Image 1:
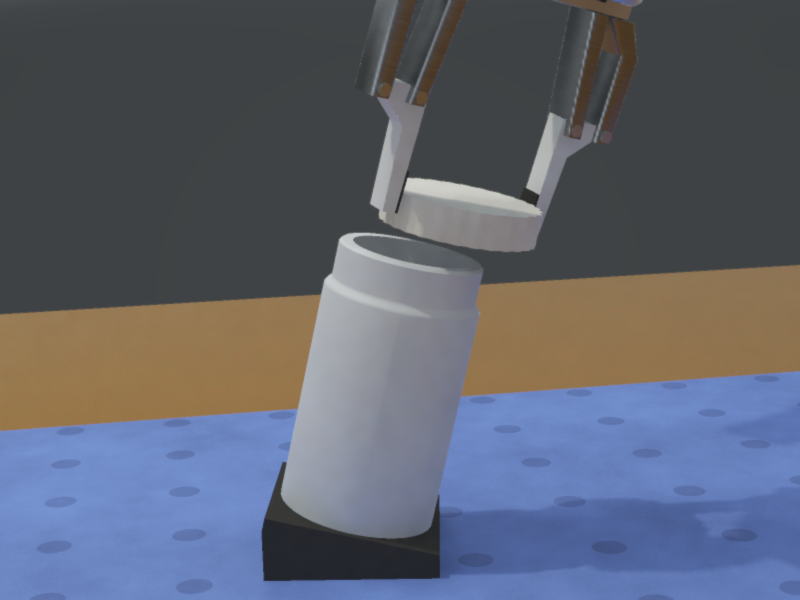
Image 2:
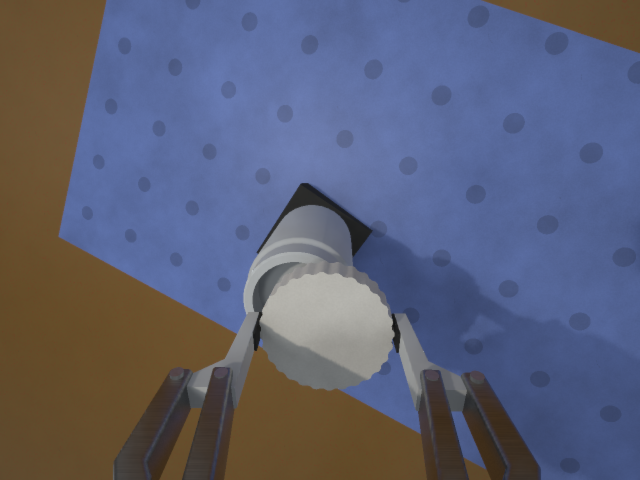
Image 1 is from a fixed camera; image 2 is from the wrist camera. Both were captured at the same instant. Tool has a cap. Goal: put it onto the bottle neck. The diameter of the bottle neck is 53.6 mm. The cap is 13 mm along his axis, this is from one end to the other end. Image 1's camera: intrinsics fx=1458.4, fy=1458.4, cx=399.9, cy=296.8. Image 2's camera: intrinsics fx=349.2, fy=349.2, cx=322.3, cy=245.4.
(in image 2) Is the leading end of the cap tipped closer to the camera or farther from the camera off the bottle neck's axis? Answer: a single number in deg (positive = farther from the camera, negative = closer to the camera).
-0.5
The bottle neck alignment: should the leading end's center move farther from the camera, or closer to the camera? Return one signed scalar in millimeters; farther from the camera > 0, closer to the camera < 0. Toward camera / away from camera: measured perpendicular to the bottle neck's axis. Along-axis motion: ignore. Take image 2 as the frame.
0.0
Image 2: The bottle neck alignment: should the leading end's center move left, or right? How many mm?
16.0 mm left
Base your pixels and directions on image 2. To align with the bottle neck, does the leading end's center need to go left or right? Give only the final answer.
Left
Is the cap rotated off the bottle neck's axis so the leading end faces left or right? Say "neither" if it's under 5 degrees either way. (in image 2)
neither
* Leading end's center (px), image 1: [457, 230]
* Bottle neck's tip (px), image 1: [412, 251]
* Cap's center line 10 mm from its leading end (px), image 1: [462, 204]
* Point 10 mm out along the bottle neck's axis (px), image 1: [417, 225]
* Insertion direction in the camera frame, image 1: [-0.21, 0.96, 0.21]
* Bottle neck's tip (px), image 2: [296, 303]
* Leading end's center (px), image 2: [327, 319]
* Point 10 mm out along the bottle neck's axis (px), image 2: [293, 313]
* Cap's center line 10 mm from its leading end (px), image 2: [326, 331]
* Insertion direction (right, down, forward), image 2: [0.05, -0.31, 0.95]
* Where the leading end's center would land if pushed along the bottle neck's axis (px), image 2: [328, 309]
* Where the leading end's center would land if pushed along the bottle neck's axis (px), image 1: [451, 256]
